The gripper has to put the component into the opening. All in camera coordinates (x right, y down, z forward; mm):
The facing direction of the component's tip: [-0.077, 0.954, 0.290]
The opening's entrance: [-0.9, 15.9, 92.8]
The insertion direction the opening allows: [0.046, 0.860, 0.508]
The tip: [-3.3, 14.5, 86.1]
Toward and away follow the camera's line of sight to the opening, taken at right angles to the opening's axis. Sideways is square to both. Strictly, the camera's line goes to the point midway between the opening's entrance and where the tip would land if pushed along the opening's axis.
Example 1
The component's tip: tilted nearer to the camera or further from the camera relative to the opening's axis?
nearer
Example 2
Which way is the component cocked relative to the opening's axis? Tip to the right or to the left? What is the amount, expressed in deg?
left, 8 degrees
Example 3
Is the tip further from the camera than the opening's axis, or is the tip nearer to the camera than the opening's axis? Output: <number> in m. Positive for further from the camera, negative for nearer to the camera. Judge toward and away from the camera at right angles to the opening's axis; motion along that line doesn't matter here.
-0.005
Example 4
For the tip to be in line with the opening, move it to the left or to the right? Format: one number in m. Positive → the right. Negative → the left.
0.003
